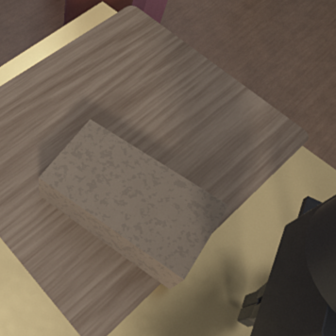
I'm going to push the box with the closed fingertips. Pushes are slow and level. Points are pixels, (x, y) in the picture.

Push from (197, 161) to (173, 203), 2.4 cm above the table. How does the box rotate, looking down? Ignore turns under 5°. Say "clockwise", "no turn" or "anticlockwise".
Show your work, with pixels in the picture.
In the picture, it goes mostly down.
The center of mass is at (127, 200). Projected to the push's height, it's at (130, 195).
The push's line passes right of the center of mass.
Pushing down, right of the center of mass, turns it clockwise.
Answer: clockwise
